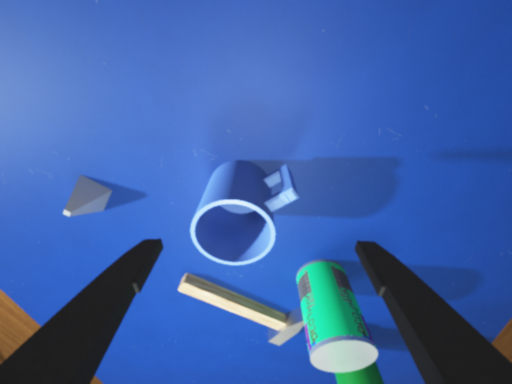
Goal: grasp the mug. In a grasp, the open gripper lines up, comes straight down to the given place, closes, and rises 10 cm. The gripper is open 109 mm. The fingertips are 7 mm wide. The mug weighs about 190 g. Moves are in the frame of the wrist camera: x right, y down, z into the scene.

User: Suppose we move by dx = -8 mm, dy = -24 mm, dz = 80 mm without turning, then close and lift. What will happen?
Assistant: It's held firmly, and lifts cleanly.
